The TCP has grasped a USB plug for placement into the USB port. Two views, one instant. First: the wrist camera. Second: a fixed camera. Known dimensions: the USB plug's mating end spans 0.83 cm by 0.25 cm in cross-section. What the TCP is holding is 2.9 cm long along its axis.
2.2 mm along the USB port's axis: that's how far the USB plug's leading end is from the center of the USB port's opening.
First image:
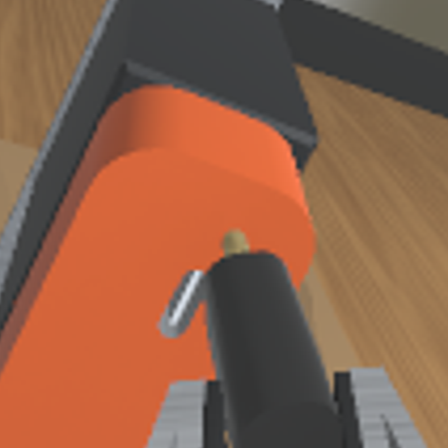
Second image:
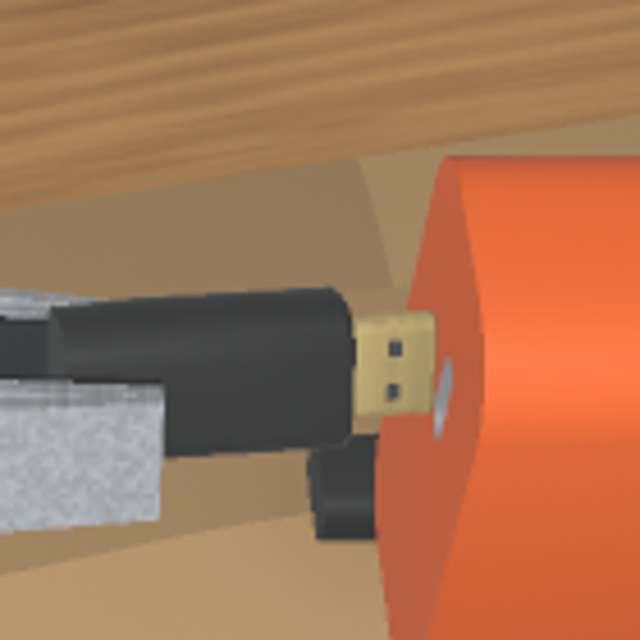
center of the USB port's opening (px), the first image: [184, 304]
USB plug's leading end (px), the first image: [235, 263]
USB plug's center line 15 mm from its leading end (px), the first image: [261, 352]
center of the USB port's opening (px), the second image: [442, 398]
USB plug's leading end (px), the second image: [432, 361]
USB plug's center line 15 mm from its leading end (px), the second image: [237, 373]
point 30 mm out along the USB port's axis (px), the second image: [58, 401]
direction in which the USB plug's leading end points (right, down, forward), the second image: [0.99, -0.06, 0.11]
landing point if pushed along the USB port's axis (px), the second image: [461, 361]
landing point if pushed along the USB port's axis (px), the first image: [234, 251]

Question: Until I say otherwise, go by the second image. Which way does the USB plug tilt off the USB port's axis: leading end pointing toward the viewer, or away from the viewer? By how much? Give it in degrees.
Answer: away, 5°

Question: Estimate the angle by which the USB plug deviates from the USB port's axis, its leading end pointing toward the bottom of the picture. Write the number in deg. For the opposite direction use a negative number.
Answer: -3

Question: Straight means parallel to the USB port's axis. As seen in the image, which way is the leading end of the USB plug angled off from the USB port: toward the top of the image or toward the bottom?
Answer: top

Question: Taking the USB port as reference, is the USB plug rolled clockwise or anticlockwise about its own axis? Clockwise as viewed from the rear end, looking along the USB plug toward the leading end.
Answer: anticlockwise

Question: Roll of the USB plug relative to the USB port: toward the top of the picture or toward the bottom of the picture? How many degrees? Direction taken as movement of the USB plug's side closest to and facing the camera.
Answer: up, 29°

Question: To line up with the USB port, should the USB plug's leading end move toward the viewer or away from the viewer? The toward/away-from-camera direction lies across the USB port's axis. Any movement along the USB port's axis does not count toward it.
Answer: away

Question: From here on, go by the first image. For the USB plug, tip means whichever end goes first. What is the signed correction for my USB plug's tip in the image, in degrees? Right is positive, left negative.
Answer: 5°

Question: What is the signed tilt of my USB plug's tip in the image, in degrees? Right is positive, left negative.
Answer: -5°
